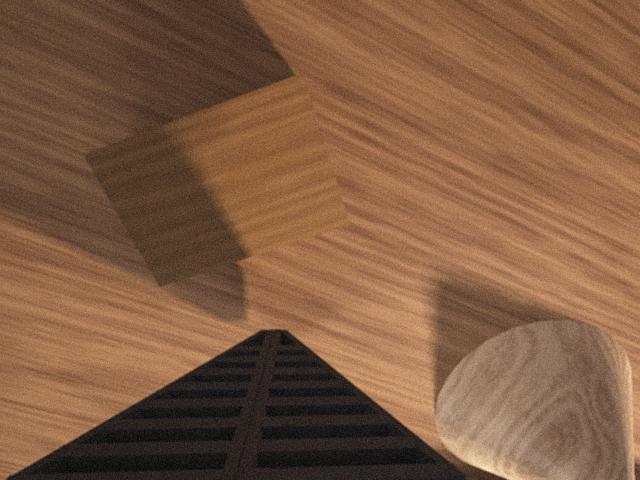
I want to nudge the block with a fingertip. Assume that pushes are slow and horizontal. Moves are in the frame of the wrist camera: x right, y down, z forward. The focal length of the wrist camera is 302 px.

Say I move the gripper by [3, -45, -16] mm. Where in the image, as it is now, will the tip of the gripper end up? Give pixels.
[277, 196]

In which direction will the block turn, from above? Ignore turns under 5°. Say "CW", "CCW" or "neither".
CCW

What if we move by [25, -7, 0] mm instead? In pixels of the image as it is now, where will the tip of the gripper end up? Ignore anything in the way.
[357, 329]

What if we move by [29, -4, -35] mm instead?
[400, 397]
